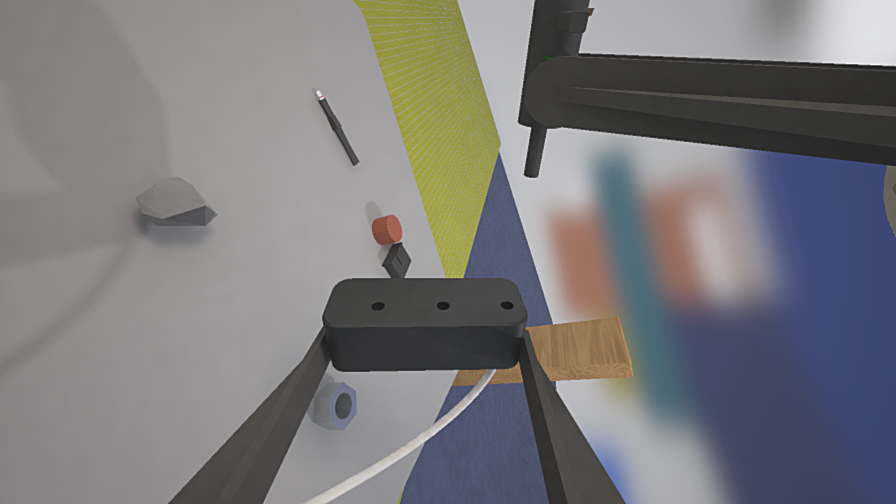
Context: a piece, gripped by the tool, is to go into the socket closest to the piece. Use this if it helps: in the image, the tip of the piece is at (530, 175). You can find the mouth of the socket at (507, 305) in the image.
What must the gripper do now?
Tilt the piece's tail end 2° away from the camera, pivoting on its tip. Shift the piece 0.8 mm left and 3.0 mm away from the camera. Then guide it straight in.
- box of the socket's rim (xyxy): [500, 301, 513, 309]
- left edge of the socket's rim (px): (500, 303)
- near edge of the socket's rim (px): (506, 309)
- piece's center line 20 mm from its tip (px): (542, 107)
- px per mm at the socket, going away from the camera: 1.6
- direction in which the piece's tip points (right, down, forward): [-0.03, 0.83, 0.55]
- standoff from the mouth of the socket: 56.0 mm
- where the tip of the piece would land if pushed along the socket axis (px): (508, 310)
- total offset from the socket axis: 3.1 mm
